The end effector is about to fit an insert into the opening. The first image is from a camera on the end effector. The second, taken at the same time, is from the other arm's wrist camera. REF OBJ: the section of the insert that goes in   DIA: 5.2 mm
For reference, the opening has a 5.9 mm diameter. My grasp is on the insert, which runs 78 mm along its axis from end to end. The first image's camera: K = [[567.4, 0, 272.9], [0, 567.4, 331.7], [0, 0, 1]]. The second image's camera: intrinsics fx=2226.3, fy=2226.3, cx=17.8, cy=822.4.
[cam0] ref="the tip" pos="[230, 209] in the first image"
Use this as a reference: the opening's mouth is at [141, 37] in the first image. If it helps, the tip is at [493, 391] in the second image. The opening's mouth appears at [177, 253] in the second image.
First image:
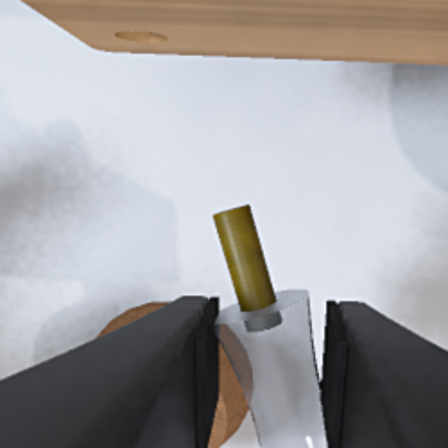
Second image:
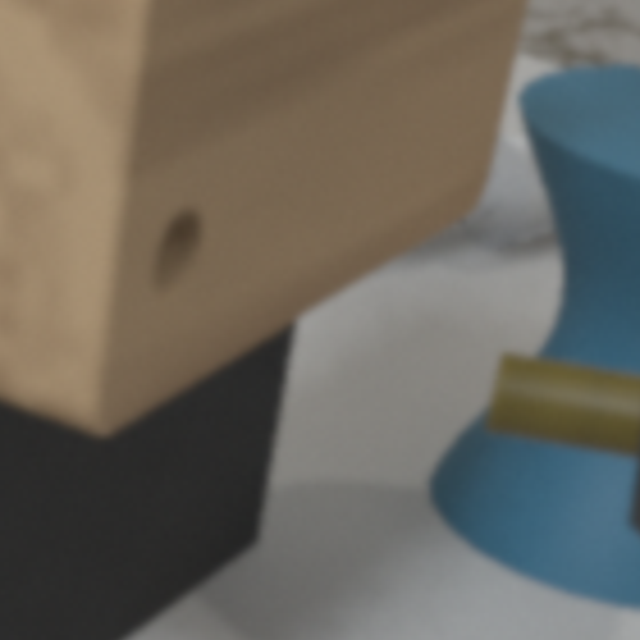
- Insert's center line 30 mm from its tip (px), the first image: [289, 413]
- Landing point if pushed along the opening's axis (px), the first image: [232, 51]
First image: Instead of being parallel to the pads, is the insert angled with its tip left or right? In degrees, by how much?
Left, 17°
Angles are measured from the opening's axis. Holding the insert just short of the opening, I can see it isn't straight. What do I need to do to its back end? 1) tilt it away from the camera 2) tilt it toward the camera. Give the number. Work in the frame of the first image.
1
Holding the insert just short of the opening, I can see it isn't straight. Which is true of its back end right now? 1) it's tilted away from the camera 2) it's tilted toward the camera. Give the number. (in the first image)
2
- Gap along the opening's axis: 19 mm
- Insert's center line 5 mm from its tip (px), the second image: [571, 405]
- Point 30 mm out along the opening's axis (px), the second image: [625, 399]
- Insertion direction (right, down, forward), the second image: [-0.83, -0.38, 0.40]
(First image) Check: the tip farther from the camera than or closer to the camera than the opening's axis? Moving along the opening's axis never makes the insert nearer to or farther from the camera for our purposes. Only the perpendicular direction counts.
Farther
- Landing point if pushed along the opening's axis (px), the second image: [236, 306]
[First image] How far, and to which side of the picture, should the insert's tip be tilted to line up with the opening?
17° to the right
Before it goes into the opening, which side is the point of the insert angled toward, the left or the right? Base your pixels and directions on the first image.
It's angled toward the left.
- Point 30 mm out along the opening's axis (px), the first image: [149, 299]
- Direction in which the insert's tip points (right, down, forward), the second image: [-0.96, -0.21, 0.19]
